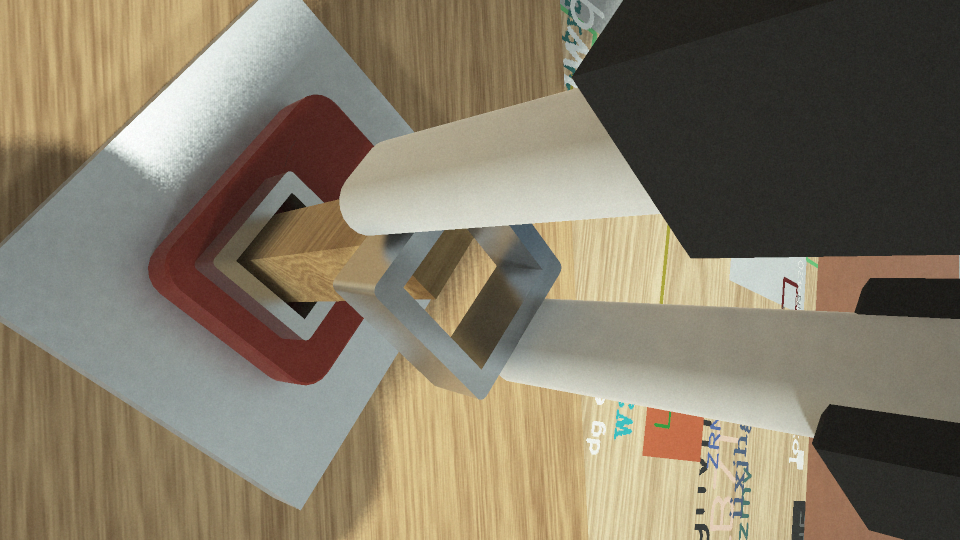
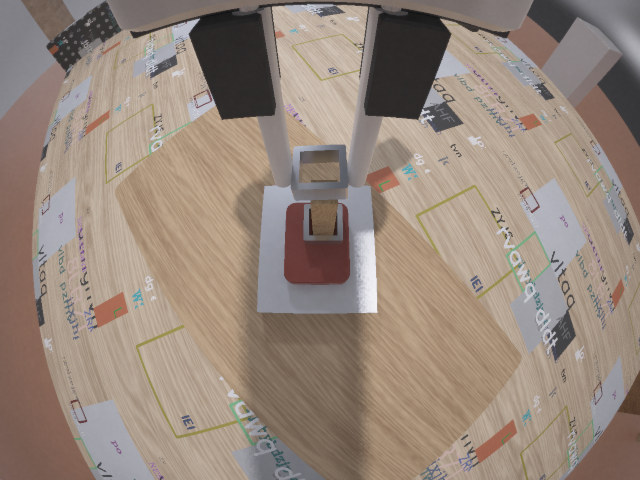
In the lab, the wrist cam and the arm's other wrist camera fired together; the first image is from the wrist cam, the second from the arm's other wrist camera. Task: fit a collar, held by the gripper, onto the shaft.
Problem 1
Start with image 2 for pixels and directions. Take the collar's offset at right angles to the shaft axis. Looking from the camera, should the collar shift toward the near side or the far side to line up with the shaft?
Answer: Near side

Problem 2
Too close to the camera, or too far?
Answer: Too far.

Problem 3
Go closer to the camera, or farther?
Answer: Closer.

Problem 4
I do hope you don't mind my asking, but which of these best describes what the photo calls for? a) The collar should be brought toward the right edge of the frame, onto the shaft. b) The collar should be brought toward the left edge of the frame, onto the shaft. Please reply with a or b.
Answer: a

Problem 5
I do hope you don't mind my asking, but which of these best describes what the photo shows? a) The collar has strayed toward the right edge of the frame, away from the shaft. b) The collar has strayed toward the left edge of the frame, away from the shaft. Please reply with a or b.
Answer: b

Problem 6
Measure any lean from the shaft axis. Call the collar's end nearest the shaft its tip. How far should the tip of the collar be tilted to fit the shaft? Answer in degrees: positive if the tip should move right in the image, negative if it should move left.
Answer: -4°

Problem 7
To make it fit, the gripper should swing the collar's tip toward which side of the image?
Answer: Left

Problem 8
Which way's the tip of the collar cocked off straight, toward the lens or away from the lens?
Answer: Toward
